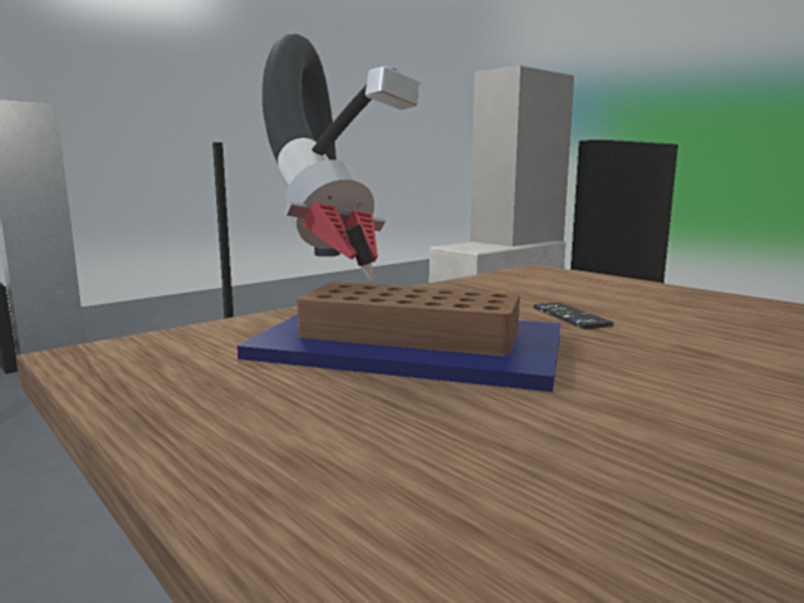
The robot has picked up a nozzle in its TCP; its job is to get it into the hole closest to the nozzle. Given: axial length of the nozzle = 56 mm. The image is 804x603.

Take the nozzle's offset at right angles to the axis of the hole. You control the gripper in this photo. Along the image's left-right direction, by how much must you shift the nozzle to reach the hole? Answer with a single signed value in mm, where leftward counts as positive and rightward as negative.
+2.9 mm
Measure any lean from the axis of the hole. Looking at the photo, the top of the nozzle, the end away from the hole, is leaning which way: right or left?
left
